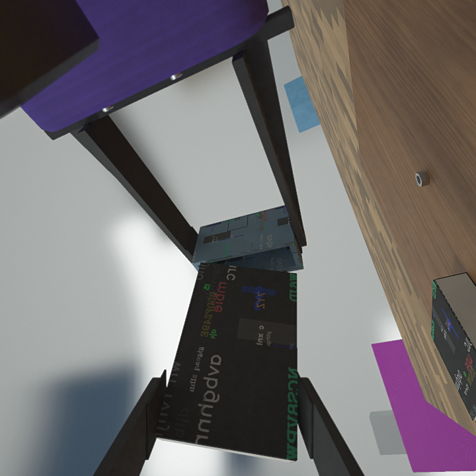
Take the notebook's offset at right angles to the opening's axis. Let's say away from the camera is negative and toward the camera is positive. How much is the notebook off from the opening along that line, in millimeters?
-3 mm

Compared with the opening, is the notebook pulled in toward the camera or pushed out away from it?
Pushed out

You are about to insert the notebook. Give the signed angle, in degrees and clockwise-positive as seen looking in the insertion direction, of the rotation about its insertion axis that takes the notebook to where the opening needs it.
-22°

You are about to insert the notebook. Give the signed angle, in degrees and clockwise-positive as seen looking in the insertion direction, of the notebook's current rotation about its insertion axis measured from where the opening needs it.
+22°

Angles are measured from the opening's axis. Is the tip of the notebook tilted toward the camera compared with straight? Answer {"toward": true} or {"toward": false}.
{"toward": true}

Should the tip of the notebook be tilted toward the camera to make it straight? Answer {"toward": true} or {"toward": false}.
{"toward": false}

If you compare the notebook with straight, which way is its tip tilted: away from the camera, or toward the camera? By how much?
Toward the camera, 6 degrees

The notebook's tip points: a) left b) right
b

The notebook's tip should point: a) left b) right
a

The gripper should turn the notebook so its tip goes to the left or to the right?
So the tip goes to the left.
